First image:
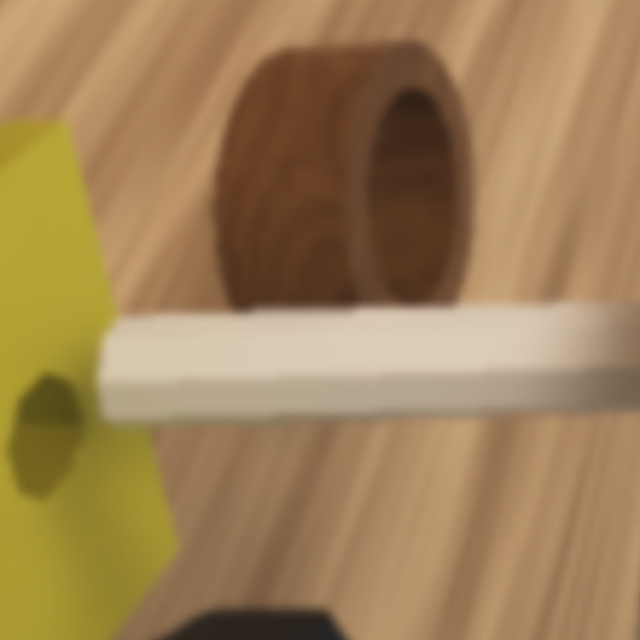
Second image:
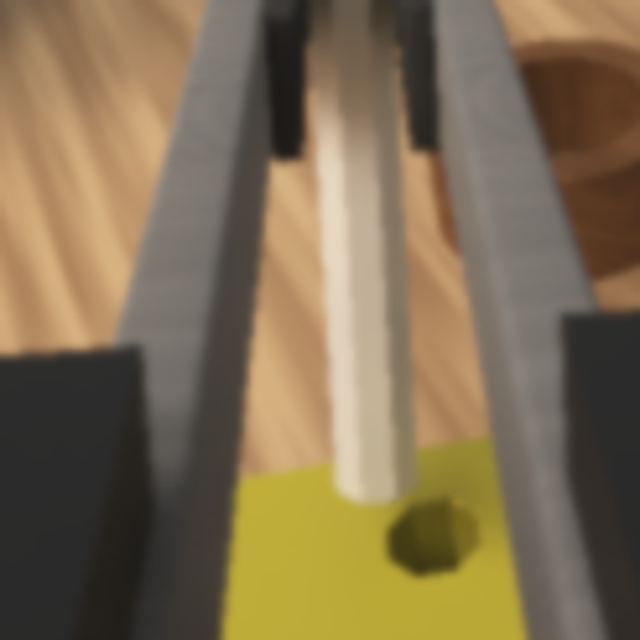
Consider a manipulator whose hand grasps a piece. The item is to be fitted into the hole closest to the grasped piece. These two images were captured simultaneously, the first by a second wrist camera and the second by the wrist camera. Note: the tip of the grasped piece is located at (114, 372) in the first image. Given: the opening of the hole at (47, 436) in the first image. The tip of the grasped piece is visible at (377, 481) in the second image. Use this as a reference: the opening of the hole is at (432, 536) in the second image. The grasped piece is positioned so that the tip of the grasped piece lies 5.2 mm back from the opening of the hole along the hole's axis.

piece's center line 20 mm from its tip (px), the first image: (405, 363)
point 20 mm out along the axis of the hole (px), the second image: (399, 344)
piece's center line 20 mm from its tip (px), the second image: (365, 258)
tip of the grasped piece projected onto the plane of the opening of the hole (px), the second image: (386, 529)
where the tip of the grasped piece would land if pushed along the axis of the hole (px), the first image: (47, 373)
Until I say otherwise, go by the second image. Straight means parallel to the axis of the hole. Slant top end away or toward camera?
toward
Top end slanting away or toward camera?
away
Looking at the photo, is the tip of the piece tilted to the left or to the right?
To the left.
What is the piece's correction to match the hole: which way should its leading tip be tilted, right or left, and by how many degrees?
Right, 6.6 degrees
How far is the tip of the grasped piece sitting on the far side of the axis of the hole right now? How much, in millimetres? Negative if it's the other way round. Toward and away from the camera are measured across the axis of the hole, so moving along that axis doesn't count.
2.0
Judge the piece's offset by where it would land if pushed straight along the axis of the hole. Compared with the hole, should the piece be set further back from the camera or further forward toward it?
Further forward
